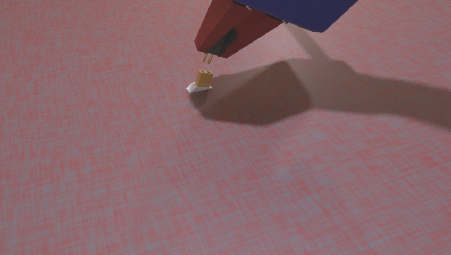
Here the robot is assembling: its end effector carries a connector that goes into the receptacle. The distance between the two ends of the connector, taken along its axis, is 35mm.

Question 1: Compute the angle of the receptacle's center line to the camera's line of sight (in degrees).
68
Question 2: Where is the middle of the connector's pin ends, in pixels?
(205, 62)
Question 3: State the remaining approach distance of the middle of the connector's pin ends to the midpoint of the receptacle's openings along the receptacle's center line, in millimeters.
7 mm
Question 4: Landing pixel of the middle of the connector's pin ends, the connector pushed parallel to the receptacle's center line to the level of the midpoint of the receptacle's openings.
(203, 71)
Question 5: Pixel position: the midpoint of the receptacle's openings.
(205, 71)
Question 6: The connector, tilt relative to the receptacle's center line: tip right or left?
Left
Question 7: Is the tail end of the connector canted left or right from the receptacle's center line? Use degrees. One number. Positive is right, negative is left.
+10
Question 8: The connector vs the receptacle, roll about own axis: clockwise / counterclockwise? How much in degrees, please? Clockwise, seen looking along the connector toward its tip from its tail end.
Can't tell exactly from this view: somewhere between 33° clockwise and 17° counterclockwise. I'd look again from closer, or from another side.
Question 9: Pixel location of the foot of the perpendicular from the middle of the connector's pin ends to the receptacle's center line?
(207, 63)
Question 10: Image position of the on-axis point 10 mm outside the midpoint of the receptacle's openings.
(208, 60)
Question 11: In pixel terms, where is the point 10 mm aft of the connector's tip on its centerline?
(210, 51)
